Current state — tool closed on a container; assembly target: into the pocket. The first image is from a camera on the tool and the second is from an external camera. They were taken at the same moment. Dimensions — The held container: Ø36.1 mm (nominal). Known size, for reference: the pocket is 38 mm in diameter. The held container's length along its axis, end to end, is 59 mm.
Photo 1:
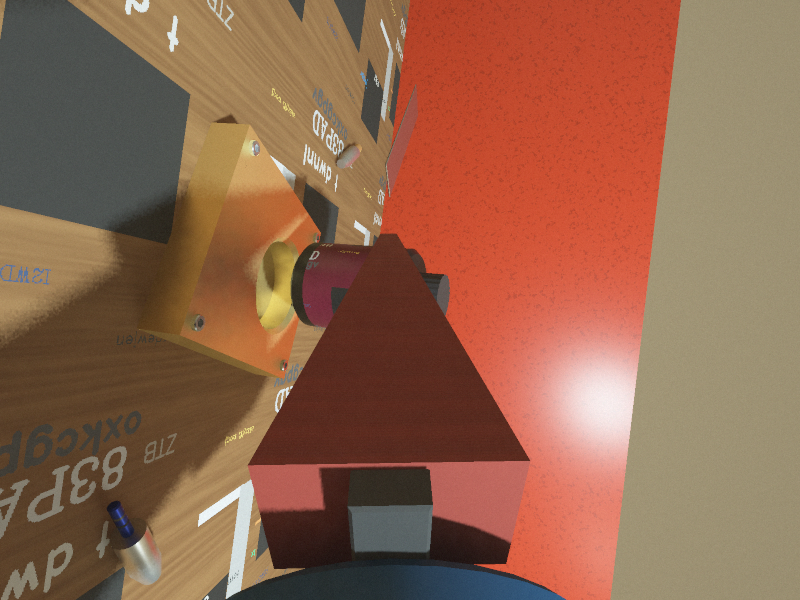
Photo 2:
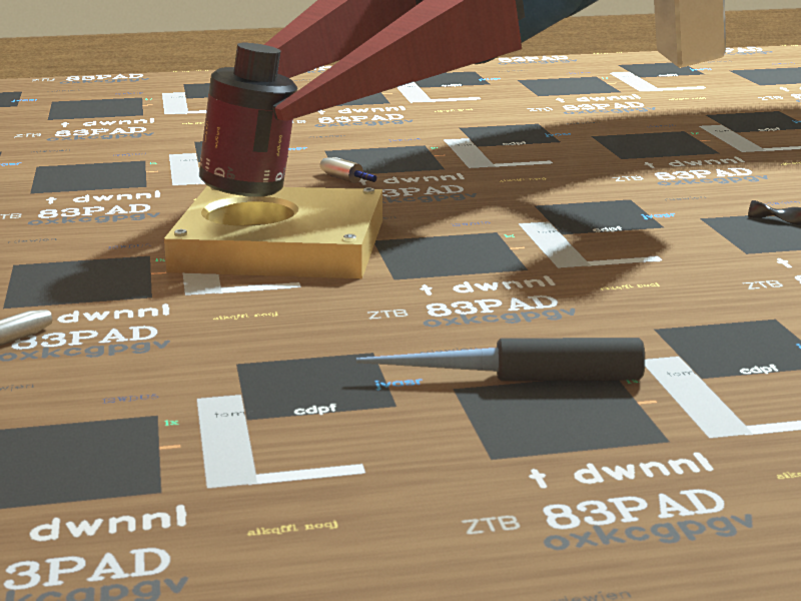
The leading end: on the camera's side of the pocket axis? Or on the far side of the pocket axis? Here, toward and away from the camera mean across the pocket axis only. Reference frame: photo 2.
Camera's side
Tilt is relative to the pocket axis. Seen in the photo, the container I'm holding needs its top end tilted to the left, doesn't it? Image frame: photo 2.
Yes
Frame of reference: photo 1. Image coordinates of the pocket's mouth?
[280, 285]
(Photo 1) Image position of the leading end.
[312, 283]
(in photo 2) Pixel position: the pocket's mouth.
[250, 210]
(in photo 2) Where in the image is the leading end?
[240, 184]
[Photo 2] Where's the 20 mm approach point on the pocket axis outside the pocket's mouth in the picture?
[247, 165]
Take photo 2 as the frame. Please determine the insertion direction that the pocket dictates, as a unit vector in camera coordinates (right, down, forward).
[0.00, 0.93, 0.37]
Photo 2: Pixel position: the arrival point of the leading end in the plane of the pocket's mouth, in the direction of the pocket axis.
[242, 212]
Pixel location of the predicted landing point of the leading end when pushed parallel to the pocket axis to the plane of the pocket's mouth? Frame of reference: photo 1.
[285, 280]
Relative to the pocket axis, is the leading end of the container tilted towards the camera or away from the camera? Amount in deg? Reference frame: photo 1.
Away, 10°
